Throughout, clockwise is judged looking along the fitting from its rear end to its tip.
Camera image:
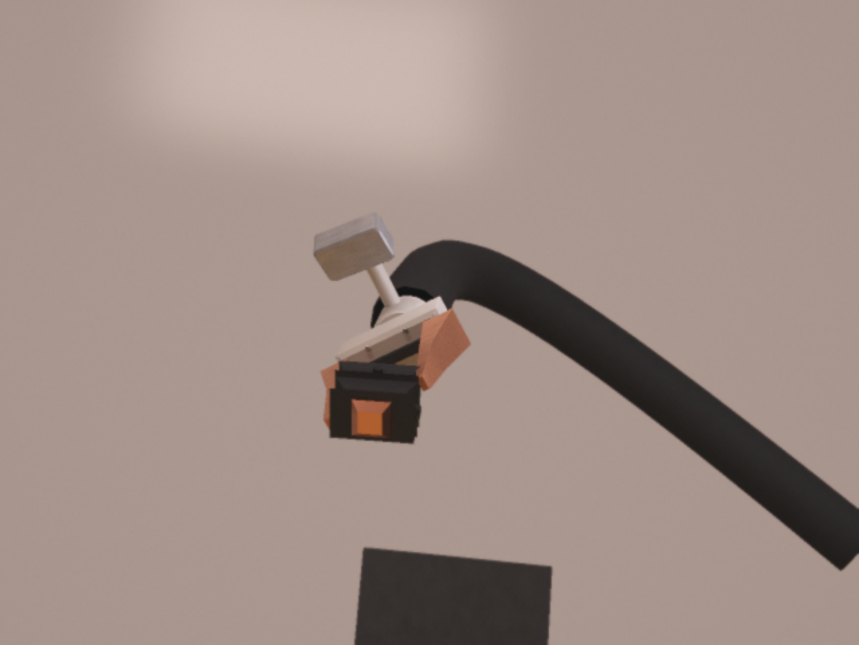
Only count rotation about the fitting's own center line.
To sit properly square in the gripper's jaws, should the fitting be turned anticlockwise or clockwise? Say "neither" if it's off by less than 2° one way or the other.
Clockwise

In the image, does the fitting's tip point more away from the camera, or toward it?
Toward

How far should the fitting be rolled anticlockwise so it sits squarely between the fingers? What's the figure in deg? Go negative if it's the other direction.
-30
